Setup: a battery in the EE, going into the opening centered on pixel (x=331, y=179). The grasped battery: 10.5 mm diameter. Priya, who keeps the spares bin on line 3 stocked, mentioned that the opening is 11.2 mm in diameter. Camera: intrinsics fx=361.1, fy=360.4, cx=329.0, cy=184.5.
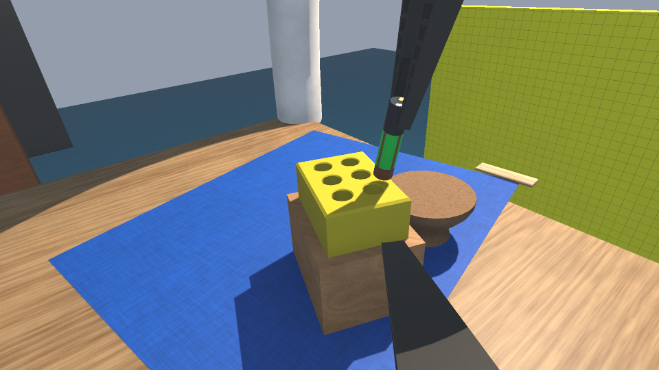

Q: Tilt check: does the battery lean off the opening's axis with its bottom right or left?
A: left
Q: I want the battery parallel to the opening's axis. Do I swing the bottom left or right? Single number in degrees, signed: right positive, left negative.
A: 8.0
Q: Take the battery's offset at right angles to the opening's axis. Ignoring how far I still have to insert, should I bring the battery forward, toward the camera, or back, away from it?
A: I should bring it back.
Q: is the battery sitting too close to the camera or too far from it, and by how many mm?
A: too close to the camera, 2.8 mm
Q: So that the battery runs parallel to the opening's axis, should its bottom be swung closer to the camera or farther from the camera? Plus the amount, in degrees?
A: 10.4° closer
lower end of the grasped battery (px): (382, 174)
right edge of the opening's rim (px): (341, 179)
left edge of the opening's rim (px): (321, 179)
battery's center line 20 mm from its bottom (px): (390, 144)
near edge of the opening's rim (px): (330, 184)
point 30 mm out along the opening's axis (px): (329, 129)
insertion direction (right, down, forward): [0.04, 0.87, 0.50]
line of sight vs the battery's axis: 52.5°
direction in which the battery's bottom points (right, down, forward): [-0.09, 0.75, 0.65]
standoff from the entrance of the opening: 4.5 mm
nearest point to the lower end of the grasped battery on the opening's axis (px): (331, 172)
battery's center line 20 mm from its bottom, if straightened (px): (384, 140)
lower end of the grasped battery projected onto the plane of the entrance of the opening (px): (382, 182)
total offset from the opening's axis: 28.3 mm
